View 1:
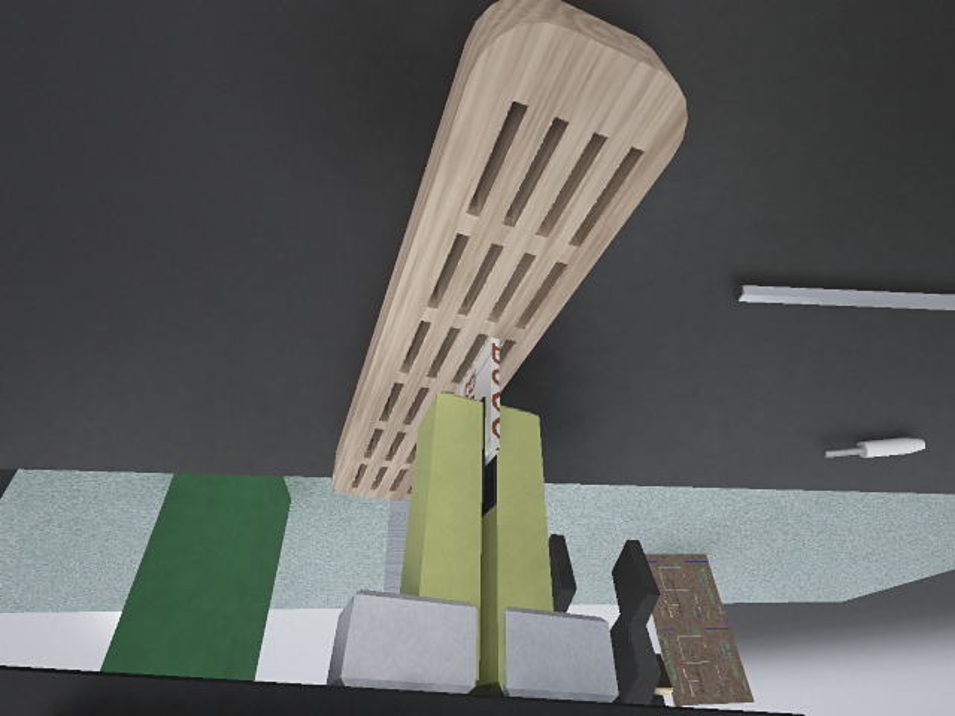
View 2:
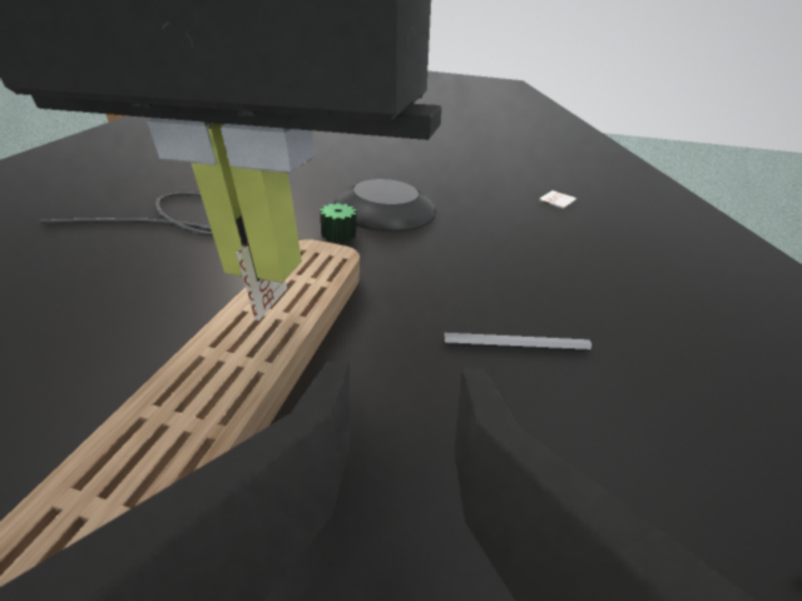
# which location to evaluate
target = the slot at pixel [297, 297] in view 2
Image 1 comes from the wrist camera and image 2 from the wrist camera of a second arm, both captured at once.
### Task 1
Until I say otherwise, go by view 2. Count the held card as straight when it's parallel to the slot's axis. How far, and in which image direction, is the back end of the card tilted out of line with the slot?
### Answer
3° to the left
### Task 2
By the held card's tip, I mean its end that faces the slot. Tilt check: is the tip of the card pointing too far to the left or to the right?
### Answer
right
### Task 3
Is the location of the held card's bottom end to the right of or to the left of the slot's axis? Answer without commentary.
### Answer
Left
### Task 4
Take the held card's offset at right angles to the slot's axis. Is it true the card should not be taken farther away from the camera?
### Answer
No
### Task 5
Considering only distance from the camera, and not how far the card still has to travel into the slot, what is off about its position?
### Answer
It is too close to the camera
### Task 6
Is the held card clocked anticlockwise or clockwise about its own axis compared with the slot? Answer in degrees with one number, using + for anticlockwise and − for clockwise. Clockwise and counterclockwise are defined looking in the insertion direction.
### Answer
0
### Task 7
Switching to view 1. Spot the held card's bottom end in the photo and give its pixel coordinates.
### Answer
(478, 365)
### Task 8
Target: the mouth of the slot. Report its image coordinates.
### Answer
(509, 291)
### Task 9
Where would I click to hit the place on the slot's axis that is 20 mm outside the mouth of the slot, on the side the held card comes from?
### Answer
(517, 351)
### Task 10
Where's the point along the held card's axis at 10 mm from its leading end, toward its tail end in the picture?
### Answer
(477, 394)
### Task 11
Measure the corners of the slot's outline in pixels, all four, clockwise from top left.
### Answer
(525, 253), (536, 256), (496, 323), (486, 321)
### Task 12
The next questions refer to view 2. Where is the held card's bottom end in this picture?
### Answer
(271, 303)
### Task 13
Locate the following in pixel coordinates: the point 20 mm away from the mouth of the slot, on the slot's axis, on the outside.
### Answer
(294, 262)
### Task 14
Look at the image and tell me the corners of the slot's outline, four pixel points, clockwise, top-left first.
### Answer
(306, 283), (311, 284), (288, 312), (282, 311)
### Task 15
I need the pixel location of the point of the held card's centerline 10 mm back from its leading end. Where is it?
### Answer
(267, 284)
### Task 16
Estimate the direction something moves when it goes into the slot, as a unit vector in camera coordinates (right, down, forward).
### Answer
[-0.08, 0.79, 0.60]
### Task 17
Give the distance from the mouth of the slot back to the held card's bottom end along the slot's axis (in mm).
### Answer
9.9 mm
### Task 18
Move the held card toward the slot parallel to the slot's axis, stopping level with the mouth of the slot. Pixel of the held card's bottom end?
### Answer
(274, 320)
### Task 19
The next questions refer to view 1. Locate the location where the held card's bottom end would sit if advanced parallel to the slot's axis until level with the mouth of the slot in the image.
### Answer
(476, 337)
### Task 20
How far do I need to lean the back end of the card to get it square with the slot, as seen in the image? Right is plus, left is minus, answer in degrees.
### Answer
4°
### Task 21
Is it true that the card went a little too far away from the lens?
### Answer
Yes
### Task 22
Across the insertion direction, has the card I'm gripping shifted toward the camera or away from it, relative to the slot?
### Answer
It has shifted away from the camera.
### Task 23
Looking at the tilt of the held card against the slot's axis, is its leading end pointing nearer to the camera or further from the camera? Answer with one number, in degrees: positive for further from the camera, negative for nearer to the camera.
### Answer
+2
